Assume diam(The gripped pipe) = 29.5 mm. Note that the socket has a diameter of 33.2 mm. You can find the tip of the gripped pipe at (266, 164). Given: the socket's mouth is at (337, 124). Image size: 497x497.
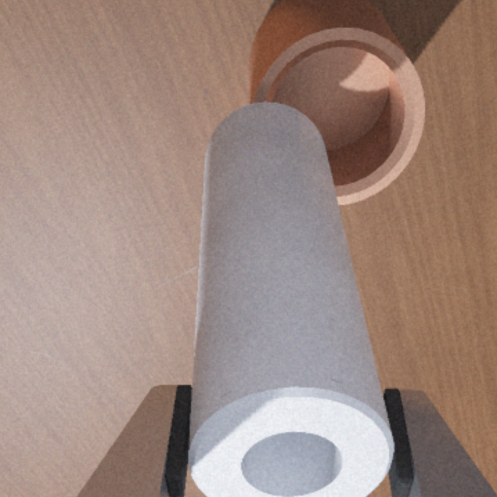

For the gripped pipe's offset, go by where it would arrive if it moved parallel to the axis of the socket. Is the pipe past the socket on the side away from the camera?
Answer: Yes

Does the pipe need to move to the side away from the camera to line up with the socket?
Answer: No

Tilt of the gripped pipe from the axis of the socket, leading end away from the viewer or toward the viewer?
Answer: Toward

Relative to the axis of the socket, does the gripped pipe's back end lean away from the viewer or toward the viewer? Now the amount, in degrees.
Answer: Away, 2 deg

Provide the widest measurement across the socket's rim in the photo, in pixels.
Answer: 144 px

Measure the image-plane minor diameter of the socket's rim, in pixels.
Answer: 132 px

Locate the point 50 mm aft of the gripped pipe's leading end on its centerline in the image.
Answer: (276, 284)

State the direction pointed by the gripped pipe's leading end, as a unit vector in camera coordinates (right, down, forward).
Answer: [-0.05, -0.71, 0.70]

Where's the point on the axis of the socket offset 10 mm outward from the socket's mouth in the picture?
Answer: (342, 141)

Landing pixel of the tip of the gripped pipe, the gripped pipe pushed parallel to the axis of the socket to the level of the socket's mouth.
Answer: (265, 154)
